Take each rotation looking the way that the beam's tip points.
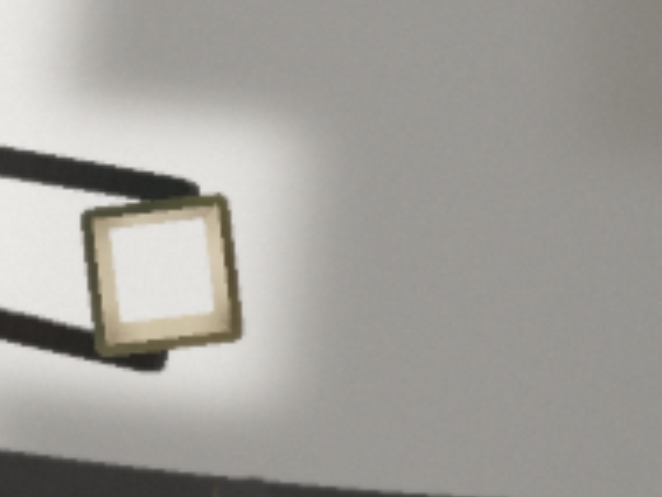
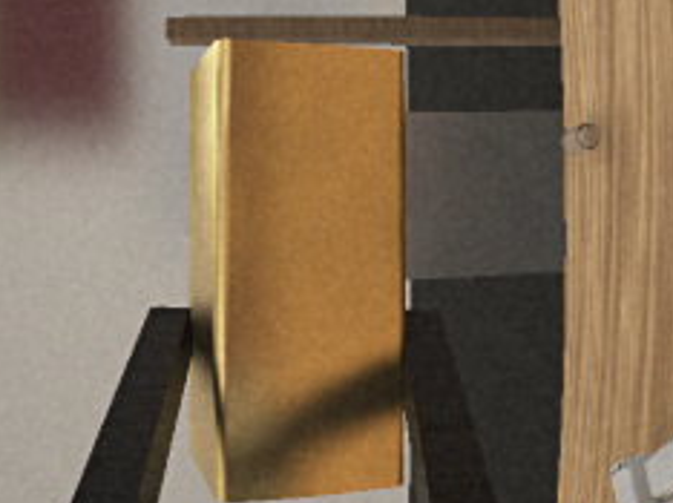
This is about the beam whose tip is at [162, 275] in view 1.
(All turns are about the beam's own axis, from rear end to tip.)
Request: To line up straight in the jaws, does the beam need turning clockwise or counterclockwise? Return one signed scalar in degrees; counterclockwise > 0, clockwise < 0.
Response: +17
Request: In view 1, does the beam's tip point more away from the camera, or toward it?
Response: toward
